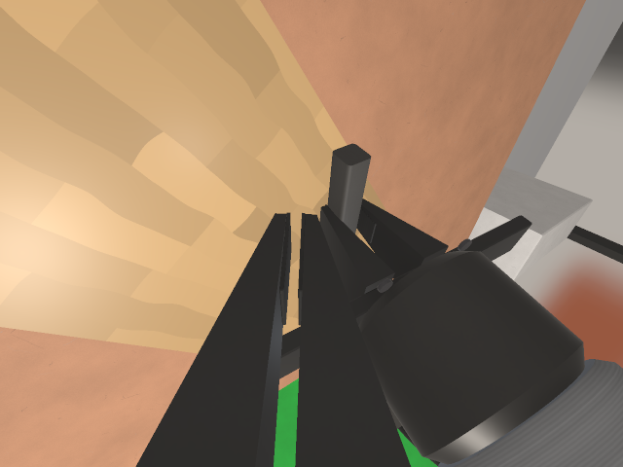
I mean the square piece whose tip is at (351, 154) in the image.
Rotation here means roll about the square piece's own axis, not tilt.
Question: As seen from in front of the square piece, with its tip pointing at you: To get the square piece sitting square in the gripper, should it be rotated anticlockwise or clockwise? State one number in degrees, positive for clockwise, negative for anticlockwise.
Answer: +5

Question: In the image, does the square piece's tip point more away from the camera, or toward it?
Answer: Toward

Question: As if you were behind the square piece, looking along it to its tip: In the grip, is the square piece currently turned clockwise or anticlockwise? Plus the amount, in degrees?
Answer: 5° clockwise
